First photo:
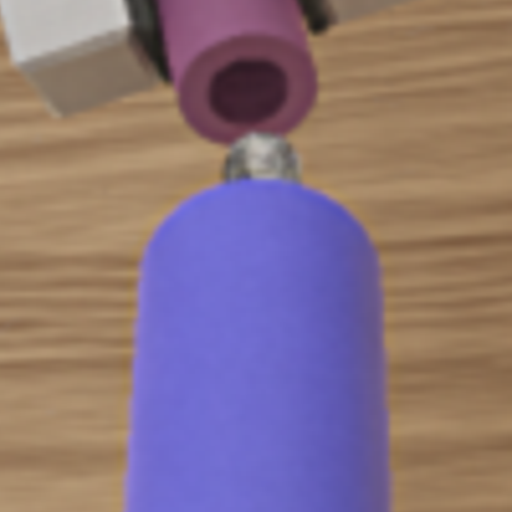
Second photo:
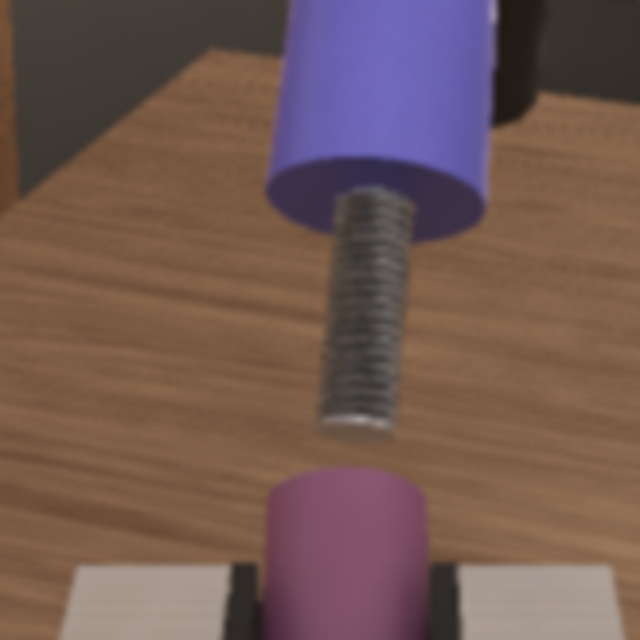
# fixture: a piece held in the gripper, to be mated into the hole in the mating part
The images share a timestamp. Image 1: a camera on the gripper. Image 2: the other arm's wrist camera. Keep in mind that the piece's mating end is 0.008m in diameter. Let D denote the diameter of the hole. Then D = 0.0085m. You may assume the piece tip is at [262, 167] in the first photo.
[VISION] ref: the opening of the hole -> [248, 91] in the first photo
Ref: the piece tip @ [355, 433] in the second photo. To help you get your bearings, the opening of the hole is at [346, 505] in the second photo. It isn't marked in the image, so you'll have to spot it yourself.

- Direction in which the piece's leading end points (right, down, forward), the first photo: [-0.01, -0.54, 0.84]
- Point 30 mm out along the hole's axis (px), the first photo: [295, 293]

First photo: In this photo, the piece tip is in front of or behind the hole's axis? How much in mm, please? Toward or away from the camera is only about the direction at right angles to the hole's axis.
2.6 mm behind
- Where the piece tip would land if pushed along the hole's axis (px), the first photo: [249, 112]

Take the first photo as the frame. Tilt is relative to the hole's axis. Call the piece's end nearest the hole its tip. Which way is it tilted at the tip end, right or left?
right

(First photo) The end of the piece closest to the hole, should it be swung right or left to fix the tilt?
It should be swung left.
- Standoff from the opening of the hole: 8.9 mm
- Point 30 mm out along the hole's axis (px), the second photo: [350, 235]
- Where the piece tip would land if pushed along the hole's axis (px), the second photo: [354, 518]
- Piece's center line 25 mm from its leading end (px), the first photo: [261, 296]

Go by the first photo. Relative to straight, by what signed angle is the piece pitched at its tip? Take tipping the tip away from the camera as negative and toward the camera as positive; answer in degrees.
-14°

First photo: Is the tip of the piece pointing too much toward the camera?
No

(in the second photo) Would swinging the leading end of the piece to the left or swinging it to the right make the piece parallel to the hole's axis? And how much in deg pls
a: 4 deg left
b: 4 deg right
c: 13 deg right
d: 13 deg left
b

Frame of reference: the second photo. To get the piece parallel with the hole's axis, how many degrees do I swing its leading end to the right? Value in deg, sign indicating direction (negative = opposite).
4

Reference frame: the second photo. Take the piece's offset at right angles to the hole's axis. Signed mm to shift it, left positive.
0.7 mm

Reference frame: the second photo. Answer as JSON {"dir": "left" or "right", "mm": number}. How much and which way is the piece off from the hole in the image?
{"dir": "right", "mm": 0.7}
